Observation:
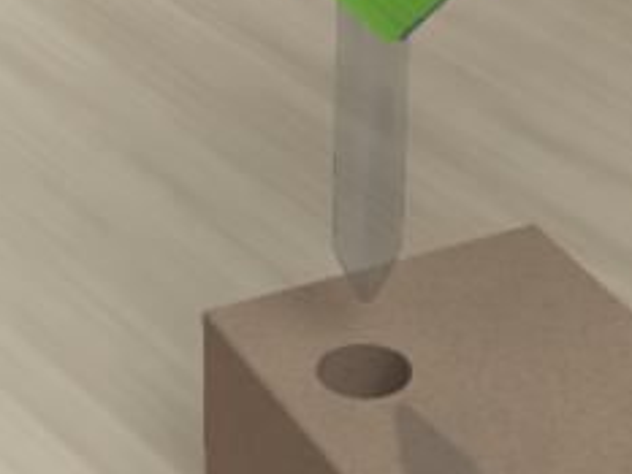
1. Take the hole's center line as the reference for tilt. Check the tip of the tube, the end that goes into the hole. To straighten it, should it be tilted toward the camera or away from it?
Toward the camera
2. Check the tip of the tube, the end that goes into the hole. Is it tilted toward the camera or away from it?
Away from it
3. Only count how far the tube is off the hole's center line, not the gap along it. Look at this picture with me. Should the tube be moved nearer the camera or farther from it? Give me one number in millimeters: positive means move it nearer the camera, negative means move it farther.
+4 mm
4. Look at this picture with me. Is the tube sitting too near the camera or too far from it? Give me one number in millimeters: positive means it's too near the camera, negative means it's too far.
-4 mm
